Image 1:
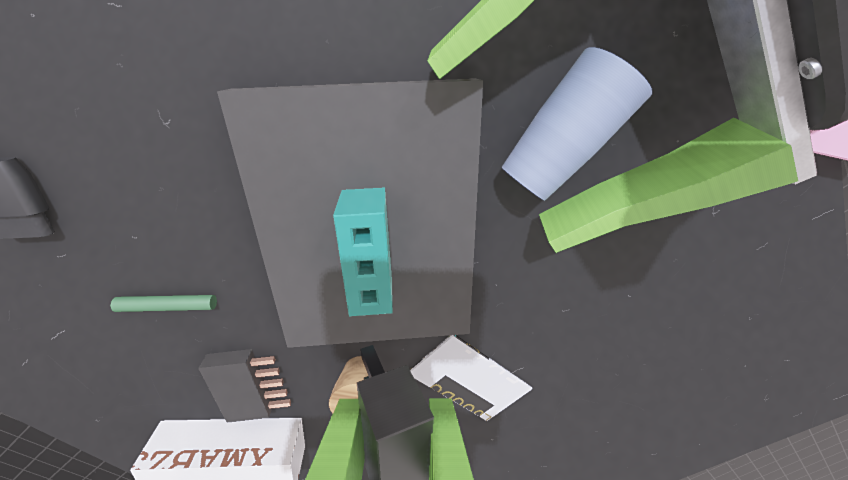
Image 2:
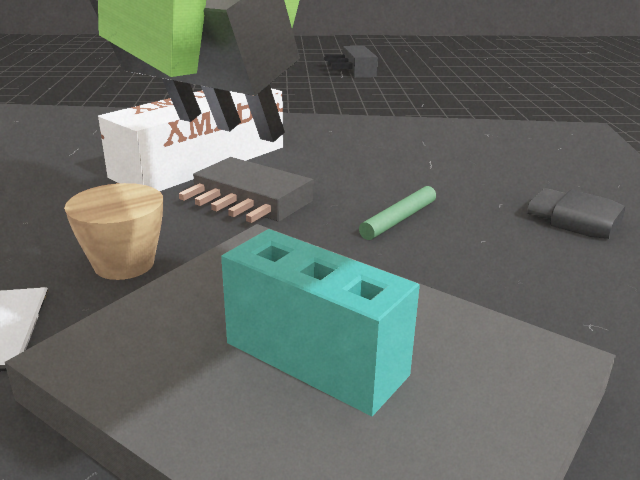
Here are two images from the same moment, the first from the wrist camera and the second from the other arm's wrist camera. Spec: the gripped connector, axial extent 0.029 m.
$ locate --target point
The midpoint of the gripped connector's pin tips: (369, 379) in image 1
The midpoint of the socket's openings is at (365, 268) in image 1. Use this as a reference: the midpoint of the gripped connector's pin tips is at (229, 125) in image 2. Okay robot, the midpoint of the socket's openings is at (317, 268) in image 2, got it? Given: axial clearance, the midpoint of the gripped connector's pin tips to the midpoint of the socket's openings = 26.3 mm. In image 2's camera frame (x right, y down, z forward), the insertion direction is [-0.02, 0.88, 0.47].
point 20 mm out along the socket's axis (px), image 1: (361, 306)
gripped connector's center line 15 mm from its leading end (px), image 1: (386, 423)
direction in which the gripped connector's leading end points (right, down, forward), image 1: [-0.40, -0.47, 0.79]
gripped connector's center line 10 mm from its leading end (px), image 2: (213, 83)
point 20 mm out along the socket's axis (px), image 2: (318, 179)
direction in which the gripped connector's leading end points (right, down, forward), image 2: [0.22, 0.72, 0.65]
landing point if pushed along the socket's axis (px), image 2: (235, 237)
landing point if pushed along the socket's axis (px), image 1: (372, 321)

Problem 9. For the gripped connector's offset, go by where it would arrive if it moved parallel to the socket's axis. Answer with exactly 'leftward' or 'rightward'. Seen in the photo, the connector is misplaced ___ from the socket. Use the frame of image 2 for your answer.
leftward

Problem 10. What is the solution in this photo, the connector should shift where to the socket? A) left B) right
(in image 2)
B

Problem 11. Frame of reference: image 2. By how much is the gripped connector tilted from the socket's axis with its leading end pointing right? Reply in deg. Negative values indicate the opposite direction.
15

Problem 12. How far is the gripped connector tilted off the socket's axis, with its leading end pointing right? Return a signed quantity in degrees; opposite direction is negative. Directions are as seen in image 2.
15

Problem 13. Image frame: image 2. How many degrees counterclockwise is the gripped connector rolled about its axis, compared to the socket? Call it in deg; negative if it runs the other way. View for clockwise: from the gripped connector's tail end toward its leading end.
-2

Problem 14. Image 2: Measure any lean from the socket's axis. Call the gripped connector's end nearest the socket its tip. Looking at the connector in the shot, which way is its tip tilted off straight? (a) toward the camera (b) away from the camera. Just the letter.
b

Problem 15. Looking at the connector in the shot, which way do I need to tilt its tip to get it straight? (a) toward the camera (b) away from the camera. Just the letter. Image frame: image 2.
a

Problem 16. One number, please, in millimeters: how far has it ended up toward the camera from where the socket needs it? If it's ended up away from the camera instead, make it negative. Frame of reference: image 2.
-14.4 mm
